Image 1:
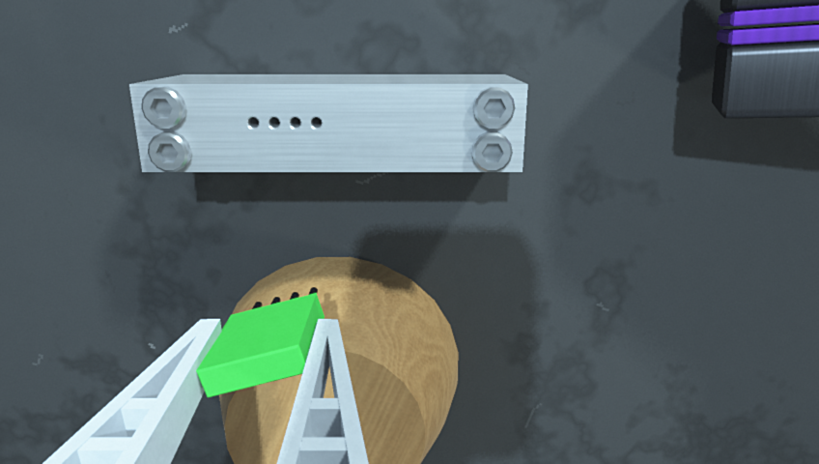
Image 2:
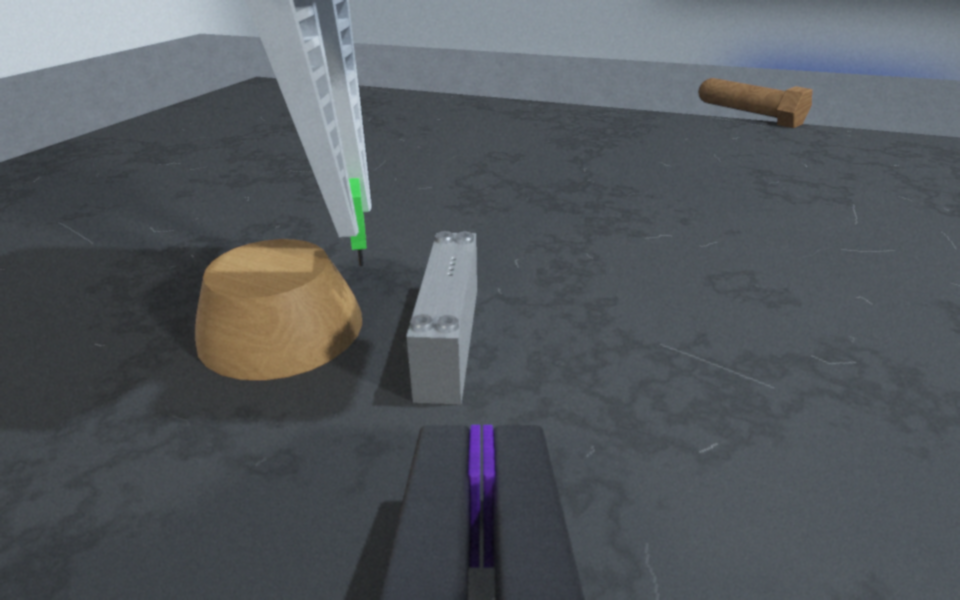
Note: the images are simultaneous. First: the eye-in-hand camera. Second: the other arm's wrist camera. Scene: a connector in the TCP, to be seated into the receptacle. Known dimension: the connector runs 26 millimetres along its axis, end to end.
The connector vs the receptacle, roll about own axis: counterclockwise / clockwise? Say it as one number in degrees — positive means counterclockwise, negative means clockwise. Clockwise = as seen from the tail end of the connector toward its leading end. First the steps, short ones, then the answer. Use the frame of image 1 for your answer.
Across its leading end, its midline runs from (255, 305) to (317, 289)
Matched to the receptacle, that would run from (253, 297) to (318, 297)
So it's rolled about 15° counterclockwise
So: 15
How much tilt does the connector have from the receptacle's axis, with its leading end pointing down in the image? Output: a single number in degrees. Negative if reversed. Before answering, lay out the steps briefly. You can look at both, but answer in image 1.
Leading end at (286, 297)
20 mm back along its center line: (261, 352)
If it were straight, that would be at (259, 355)
The difference has a component of 2.5 px up in the image
At about 5.98 px/mm, that's 2.5 / 5.98 = 0.4 mm
Its tail end leans asin(0.4 / 20) = 1° that way, so its leading end points down in the image
So: 1
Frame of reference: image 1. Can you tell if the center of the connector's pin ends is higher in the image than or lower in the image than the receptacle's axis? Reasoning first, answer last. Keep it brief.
Leading end at (286, 297), receptacle at (284, 122)
Gap along the axis ≈ 1.8 mm
Pushed straight in, it lands at (288, 293)
Its miss has a component of 170.9 px down in the image
Scale that way ≈ 5.5 px/mm
Offset = 170.9 / 5.5 = 31.1 mm
So: Lower
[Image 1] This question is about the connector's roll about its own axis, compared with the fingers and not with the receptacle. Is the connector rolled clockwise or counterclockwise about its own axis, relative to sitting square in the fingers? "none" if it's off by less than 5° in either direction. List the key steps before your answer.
Across its leading end, its midline runs from (255, 305) to (317, 289)
Square in the fingers, that would run from (253, 297) to (318, 297)
So it's rolled about 15° counterclockwise
So: Counterclockwise
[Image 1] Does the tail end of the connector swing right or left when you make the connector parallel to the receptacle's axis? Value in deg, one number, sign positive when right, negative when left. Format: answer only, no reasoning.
-1
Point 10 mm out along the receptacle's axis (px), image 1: (271, 132)
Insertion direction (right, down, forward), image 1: [0.00, -0.32, 0.95]
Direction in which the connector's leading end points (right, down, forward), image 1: [-0.01, -0.30, 0.95]
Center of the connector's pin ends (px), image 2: (360, 257)
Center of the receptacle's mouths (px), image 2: (451, 266)
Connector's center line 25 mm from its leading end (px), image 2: (352, 188)
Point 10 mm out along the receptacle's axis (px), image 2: (450, 239)
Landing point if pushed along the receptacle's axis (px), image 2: (361, 262)
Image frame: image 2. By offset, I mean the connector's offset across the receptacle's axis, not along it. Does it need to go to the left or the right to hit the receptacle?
right
